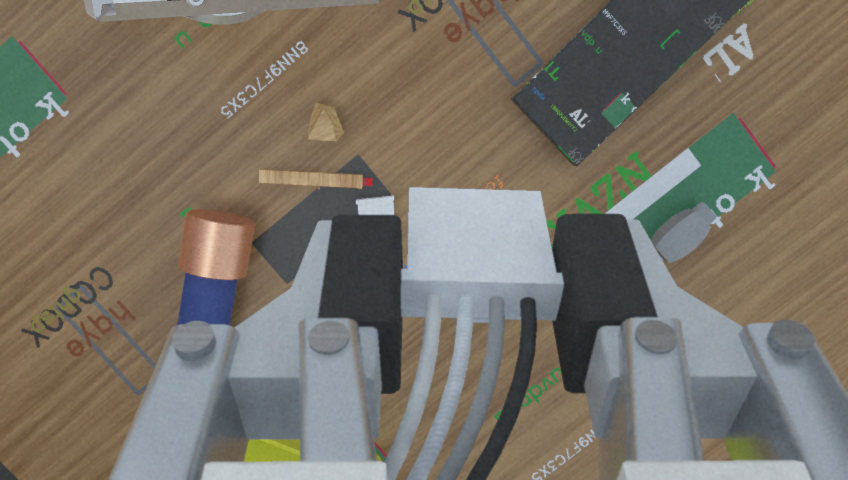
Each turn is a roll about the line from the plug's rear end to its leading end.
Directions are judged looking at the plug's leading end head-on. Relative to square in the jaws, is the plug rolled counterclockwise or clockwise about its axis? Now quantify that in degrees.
Counterclockwise, 2°
